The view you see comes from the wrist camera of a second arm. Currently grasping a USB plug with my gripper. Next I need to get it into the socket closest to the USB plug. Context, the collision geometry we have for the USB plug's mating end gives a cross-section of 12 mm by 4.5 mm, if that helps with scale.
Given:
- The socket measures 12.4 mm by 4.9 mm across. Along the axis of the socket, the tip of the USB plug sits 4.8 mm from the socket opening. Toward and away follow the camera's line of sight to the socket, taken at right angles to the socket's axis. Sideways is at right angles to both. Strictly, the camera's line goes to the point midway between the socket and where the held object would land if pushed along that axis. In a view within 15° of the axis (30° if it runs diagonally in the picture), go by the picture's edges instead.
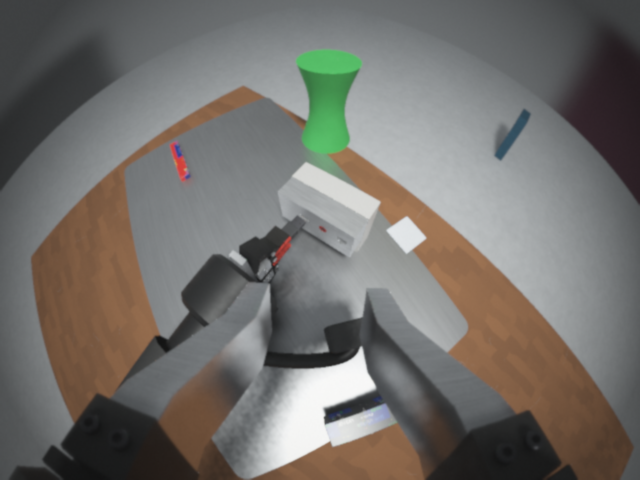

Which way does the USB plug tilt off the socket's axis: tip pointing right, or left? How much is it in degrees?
5° right
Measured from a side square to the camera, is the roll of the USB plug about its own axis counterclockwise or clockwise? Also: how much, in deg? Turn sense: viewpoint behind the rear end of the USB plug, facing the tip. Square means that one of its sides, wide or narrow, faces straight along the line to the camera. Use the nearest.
Can't tell exactly from this view: probably between 8° clockwise and 33° counterclockwise. A closer look or another angle would help.
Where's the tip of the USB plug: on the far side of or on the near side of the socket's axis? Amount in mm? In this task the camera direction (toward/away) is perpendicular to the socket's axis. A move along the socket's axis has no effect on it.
Hard to tell from this view: probably between 13.0 mm to the near side and 1.0 mm to the near side. A closer look or another angle would help.
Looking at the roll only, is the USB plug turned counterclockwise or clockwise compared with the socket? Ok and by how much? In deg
Hard to tell from this view: probably between 14° clockwise and 26° counterclockwise. A closer look or another angle would help.
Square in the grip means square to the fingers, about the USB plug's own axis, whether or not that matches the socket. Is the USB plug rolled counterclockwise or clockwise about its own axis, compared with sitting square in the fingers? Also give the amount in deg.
Unclear from this view: probably between 31° clockwise and 10° counterclockwise. I'd look again from closer, or from another side.
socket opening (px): [305, 218]
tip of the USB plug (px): [301, 219]
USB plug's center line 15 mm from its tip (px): [291, 229]
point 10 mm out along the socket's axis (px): [299, 225]
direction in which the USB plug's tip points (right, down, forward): [0.64, -0.68, 0.35]
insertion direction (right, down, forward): [0.57, -0.73, 0.37]
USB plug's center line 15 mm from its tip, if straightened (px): [292, 229]
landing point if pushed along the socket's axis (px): [304, 216]
